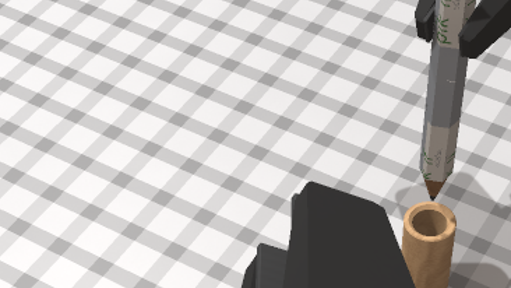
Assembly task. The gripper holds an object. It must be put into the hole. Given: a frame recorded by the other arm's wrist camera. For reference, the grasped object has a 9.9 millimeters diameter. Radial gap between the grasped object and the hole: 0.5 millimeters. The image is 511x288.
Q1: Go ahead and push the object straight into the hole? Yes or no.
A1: Yes. It's lined up and straight, so guide it straight in.
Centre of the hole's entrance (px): [430, 220]
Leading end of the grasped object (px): [432, 199]
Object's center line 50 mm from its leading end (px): [447, 74]
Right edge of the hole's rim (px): [447, 222]
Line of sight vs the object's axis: 42°
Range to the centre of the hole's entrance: 32.7 cm
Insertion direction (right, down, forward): [0.01, 0.63, 0.77]
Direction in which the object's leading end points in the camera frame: [0.01, 0.63, 0.78]
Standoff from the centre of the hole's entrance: 0.9 cm
